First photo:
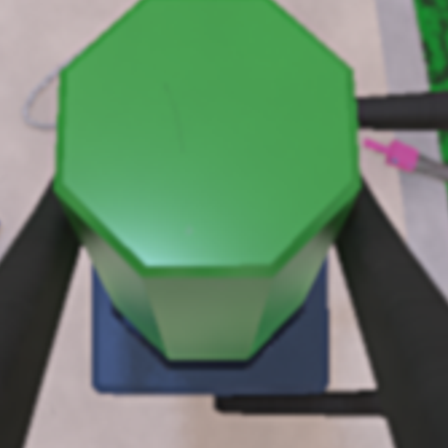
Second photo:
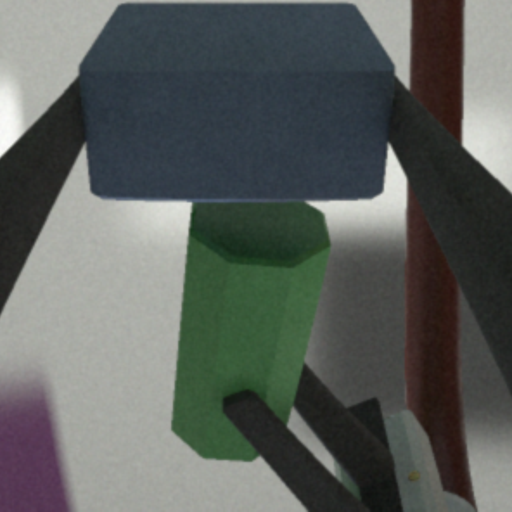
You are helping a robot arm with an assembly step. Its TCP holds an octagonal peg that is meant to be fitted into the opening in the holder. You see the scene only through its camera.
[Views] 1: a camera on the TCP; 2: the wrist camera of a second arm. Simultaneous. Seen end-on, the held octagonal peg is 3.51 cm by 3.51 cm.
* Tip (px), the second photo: [260, 220]
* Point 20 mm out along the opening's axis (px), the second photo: [257, 219]
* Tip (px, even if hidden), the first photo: [207, 268]
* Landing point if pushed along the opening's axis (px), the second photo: [261, 149]
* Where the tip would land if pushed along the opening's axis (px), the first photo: [207, 277]
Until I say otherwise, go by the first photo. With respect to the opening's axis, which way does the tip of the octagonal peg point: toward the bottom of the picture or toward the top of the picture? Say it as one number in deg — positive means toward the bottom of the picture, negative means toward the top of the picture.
6
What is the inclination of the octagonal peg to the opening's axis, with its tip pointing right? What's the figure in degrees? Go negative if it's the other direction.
0
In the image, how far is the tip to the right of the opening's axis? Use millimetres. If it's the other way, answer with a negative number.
0.1
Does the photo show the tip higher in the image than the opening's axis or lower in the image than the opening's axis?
Lower
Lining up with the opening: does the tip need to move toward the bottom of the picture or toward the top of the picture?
Up
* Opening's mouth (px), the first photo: [207, 273]
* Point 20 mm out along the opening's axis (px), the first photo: [207, 264]
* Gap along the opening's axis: 20.2 mm
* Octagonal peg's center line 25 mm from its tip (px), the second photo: [248, 294]
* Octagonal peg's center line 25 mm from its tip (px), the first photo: [207, 237]
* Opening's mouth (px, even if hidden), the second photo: [258, 149]
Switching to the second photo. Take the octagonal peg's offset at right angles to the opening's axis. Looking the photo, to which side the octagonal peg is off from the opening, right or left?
Right
